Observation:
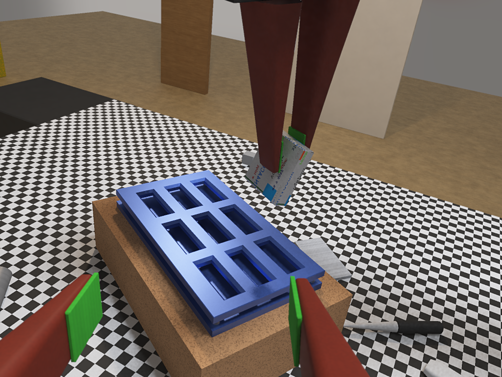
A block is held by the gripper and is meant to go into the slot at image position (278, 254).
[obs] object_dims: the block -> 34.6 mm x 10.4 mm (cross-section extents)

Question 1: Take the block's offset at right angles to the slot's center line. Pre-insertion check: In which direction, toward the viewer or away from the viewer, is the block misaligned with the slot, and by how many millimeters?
Away from the viewer, 7 mm

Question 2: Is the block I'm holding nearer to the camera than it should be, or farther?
It's farther than it should be.

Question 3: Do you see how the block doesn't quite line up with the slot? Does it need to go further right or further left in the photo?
It needs to go further right.

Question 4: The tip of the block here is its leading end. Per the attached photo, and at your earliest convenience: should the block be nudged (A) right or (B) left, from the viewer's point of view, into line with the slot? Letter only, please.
A

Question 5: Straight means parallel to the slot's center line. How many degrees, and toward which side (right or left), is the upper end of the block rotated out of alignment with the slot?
18° to the right

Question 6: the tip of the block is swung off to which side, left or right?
left

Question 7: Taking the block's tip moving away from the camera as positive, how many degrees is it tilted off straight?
-11°

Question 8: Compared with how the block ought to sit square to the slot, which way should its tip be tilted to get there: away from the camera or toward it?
Away from the camera
